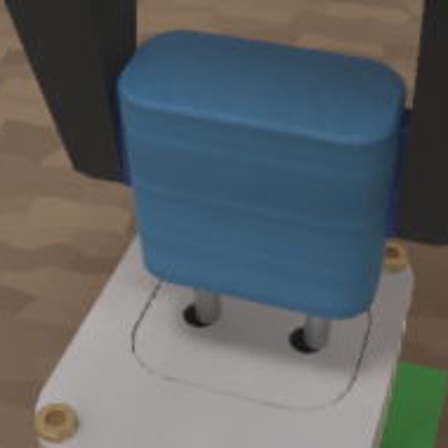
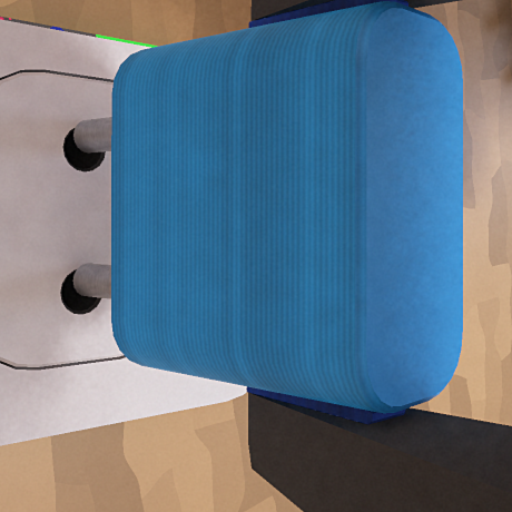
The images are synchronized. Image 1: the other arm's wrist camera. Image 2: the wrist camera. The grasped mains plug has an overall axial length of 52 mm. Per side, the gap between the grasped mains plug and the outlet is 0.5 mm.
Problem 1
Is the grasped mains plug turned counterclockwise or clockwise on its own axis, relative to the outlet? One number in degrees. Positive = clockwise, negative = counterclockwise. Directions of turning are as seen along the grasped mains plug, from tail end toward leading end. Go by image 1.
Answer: -1
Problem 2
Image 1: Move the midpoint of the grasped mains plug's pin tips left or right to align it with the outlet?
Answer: left
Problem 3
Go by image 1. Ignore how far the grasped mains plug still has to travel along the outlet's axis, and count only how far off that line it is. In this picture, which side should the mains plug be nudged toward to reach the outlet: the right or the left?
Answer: It should be nudged toward the left.
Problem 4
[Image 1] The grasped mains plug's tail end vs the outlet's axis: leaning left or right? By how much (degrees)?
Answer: 1° left
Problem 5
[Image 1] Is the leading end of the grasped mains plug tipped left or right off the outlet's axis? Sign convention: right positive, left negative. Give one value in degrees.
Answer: 1
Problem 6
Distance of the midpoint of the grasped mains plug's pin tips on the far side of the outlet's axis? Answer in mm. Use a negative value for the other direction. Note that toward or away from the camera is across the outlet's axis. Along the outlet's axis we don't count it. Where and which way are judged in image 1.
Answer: -0.5
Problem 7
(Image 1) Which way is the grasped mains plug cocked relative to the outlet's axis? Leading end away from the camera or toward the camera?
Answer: away
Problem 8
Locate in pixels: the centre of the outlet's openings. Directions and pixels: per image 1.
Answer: (253, 327)
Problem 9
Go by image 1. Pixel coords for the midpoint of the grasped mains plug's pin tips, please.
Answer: (262, 327)
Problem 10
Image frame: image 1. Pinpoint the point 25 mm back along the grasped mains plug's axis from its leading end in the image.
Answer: (262, 225)
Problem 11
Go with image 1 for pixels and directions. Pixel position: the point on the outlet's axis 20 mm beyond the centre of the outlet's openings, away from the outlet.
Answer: (255, 238)
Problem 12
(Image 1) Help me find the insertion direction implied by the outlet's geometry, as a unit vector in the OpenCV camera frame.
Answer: [0.03, 0.74, 0.67]
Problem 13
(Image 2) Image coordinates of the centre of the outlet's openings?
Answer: (83, 219)
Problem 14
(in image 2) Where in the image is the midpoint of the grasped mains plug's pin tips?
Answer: (85, 208)
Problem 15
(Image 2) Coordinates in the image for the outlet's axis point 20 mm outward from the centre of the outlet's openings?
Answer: (169, 222)
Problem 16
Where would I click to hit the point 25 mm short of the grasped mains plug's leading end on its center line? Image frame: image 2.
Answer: (215, 207)
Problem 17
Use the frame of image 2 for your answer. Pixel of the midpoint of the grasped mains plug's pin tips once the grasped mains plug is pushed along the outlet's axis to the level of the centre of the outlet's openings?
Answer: (84, 208)
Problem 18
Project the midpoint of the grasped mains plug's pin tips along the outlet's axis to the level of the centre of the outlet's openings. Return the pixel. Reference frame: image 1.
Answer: (261, 329)
